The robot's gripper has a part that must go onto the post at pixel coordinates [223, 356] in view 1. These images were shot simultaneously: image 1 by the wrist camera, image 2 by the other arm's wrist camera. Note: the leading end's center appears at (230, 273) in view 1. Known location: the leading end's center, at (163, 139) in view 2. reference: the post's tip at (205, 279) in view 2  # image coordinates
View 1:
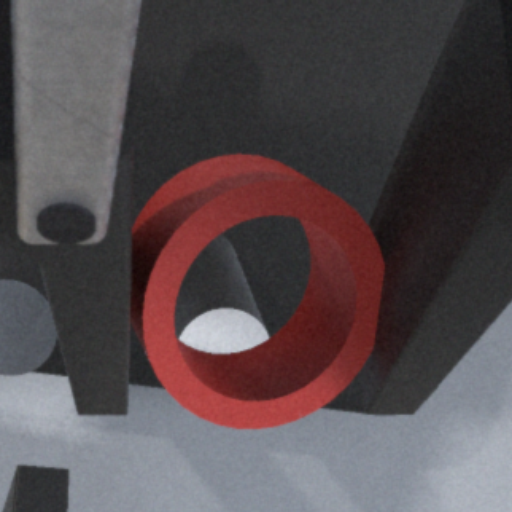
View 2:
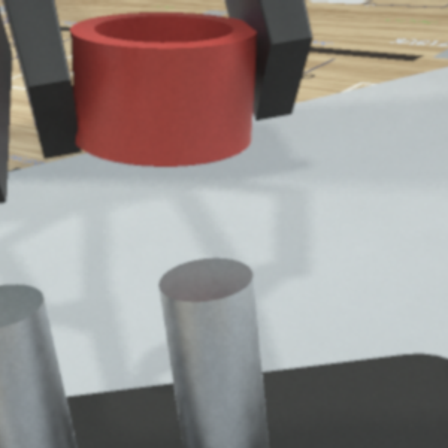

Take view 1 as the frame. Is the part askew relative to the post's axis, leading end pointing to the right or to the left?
left
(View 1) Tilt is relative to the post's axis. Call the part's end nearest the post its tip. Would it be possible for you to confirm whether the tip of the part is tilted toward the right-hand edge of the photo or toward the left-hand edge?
It is tilted toward the left-hand edge.
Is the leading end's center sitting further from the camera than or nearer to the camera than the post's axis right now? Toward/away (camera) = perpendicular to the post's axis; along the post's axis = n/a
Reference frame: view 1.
nearer
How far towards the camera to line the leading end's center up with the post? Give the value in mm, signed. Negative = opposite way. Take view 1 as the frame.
-16.2
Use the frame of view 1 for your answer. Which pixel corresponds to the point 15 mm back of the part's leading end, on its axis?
(262, 308)
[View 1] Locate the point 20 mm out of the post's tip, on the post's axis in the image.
(237, 409)
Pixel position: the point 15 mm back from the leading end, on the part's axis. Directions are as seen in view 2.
(163, 39)
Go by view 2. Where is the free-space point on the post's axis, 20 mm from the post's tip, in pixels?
(189, 151)
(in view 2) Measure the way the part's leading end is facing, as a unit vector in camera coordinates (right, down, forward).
[-0.01, 0.87, 0.49]
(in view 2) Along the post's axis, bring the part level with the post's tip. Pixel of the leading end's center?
(176, 237)
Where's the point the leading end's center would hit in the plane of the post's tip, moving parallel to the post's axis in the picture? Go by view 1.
(218, 239)
